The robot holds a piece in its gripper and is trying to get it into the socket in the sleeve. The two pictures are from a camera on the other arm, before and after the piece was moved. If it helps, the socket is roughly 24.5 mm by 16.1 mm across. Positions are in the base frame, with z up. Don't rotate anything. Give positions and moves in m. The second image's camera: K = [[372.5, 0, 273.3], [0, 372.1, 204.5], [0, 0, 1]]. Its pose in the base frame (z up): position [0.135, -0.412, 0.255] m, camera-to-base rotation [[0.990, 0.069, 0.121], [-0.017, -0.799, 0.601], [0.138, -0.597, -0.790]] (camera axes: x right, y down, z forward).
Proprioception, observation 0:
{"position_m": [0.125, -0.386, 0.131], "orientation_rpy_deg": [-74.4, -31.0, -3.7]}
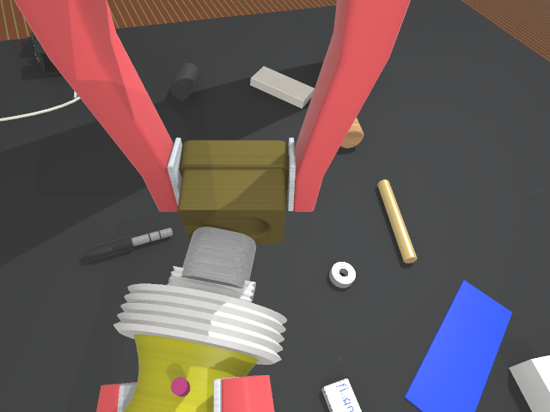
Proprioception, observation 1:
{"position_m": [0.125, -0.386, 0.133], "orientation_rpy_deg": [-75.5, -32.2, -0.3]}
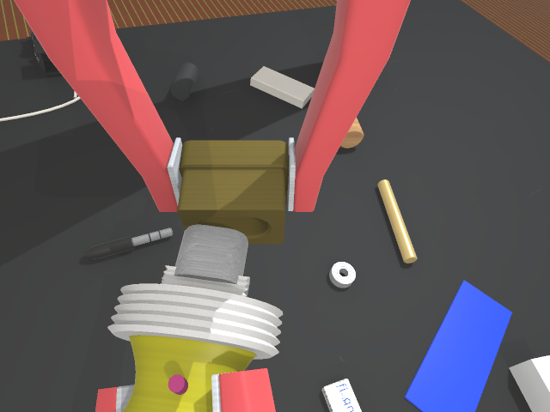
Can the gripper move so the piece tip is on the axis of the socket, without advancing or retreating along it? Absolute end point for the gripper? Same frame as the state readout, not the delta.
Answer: [0.131, -0.386, 0.137]
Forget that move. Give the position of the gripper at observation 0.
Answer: [0.125, -0.386, 0.131]
